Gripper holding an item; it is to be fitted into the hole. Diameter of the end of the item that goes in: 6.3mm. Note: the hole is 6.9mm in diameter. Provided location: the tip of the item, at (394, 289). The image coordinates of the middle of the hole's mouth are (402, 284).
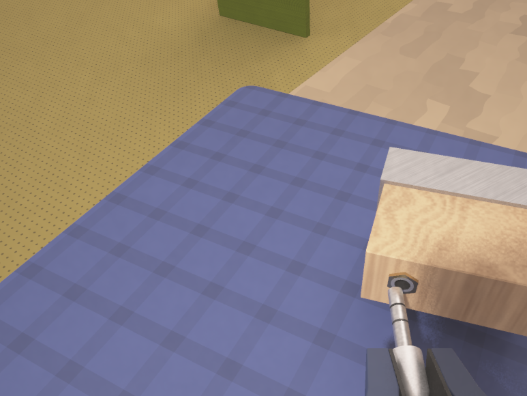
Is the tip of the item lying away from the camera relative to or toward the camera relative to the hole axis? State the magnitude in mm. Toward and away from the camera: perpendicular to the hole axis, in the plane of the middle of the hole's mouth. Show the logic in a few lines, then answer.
Tip at (394, 289), hole at (402, 284)
Gap along the axis ≈ 3.1 mm
Pushed straight in, it lands at (395, 283)
Its miss has a component of 0.3 px away from the camera
Scale that way ≈ 1.42 px/mm
Offset = 0.3 / 1.42 = 0.2 mm
So: Away, 0.2 mm

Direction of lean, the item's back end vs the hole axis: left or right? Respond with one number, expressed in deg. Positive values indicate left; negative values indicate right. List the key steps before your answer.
Tip at (394, 289)
30 mm back along its center line: (405, 354)
If it were straight, that would be at (382, 352)
The difference has a component of 22.8 px right
At about 2.73 px/mm, that's 22.8 / 2.73 = 8.4 mm
Its back end leans asin(8.4 / 30) = 16° that way, so its tip points left
So: -16

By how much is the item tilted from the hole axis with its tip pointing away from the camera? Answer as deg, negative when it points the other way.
2

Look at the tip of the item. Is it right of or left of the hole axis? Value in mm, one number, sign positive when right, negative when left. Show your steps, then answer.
Tip at (394, 289), hole at (402, 284)
Gap along the axis ≈ 3.1 mm
Pushed straight in, it lands at (395, 283)
Its miss has a component of 6.5 px left
Scale that way ≈ 2.38 px/mm
Offset = 6.5 / 2.38 = 2.7 mm
So: -2.7
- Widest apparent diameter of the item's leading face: 11 px
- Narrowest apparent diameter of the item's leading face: 6 px
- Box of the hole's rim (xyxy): [394, 279, 410, 289]
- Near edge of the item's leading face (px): (395, 286)
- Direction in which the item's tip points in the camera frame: [0.00, -0.69, 0.72]
